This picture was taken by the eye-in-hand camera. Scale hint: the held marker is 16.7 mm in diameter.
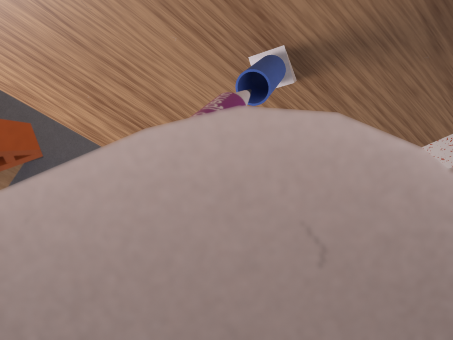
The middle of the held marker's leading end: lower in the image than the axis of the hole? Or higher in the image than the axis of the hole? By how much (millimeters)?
0.0 mm

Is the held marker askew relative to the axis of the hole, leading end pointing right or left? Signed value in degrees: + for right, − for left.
0
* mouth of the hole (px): (252, 87)
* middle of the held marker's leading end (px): (250, 90)
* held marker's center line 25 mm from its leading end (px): (237, 102)
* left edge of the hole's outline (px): (237, 86)
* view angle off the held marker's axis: 20°
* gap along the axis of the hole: 6.6 mm
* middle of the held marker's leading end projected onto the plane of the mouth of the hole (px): (252, 87)
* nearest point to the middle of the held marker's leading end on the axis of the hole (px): (250, 90)
